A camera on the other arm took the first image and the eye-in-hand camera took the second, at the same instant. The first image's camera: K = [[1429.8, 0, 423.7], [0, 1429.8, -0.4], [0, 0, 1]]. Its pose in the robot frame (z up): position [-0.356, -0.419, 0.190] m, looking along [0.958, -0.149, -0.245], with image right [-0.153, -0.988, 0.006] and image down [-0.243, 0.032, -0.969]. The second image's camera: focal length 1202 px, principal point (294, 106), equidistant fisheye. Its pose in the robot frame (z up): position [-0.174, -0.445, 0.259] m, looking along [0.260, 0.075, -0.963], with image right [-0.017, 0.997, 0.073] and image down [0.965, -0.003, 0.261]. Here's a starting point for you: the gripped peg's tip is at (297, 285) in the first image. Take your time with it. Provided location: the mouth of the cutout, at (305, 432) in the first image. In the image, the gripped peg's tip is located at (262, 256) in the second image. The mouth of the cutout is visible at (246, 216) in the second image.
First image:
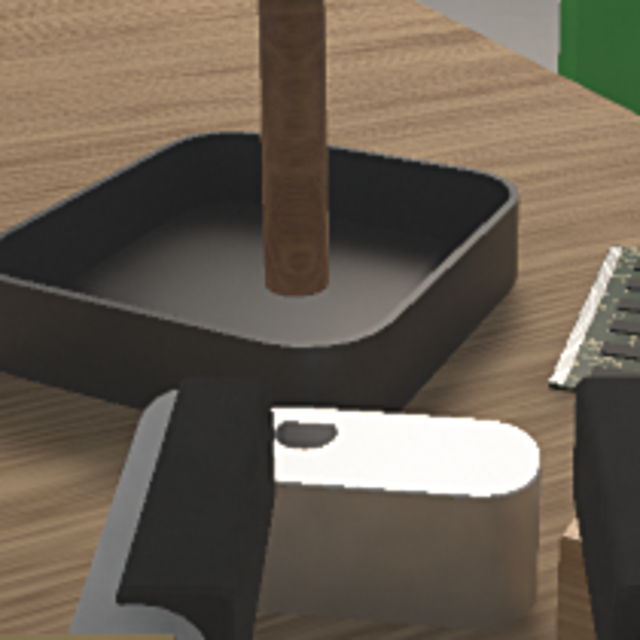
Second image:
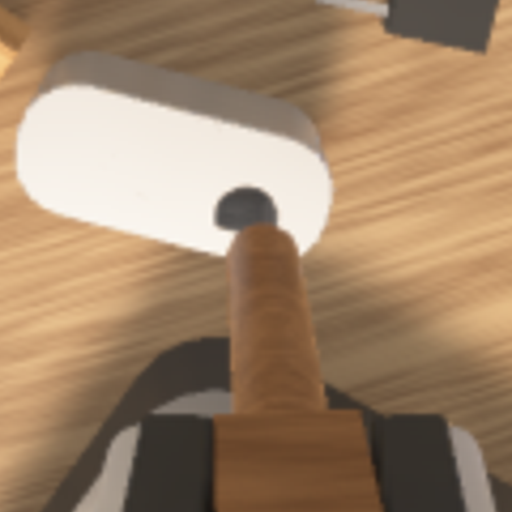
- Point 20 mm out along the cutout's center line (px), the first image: (304, 344)
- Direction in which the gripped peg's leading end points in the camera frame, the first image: [0.00, 0.98, 0.20]
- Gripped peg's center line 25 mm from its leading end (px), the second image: (270, 324)
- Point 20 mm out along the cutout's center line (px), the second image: (249, 253)
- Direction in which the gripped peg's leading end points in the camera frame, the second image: [-0.07, -0.31, 0.95]
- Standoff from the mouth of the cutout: 36.2 mm
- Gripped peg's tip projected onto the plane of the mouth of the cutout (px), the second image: (254, 188)
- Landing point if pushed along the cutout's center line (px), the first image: (300, 449)
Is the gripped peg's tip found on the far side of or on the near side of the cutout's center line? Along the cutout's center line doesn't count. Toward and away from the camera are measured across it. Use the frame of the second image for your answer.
Near side
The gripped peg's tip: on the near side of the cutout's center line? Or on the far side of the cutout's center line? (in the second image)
Near side
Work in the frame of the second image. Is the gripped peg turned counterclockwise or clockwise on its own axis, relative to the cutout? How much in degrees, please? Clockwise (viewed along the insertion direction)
16.4 deg counterclockwise
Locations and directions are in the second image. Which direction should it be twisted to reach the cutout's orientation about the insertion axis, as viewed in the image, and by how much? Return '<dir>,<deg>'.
clockwise,16.4
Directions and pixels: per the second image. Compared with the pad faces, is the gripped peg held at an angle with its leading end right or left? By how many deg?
4.1 deg left
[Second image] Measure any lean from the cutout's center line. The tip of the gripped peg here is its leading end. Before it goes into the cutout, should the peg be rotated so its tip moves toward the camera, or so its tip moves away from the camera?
It should be rotated so its tip moves away from the camera.
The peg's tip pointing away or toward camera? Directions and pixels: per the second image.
toward
